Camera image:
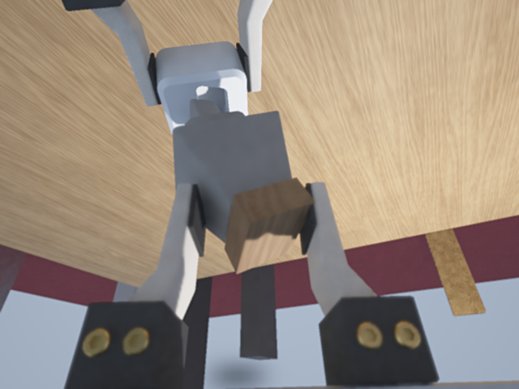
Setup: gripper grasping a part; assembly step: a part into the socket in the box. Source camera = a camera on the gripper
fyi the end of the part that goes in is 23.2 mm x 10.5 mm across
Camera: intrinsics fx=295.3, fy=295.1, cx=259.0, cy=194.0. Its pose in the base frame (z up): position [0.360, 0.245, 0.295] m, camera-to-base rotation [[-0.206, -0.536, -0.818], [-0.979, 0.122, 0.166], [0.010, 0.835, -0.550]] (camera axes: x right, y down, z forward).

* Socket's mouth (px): (215, 110)
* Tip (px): (201, 120)
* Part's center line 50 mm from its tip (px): (254, 209)
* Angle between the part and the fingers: 26°
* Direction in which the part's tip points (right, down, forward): [-0.46, -0.73, 0.51]
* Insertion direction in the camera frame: [-0.22, -0.80, 0.56]
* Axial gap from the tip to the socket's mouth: 5.7 mm
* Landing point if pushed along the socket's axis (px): (199, 112)
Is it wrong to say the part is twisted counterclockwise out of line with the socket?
Yes
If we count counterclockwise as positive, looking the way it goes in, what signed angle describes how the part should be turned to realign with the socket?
12°
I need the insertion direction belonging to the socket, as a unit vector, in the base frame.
[0.02, 0.21, -0.98]
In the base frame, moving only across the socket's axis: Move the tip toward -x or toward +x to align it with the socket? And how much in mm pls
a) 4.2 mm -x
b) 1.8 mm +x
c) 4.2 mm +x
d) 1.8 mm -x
d
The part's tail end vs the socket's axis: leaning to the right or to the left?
Right
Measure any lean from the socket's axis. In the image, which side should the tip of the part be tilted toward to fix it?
Right
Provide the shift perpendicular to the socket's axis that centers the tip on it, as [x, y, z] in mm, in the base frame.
[-1.8, -6.3, -1.4]
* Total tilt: 14°
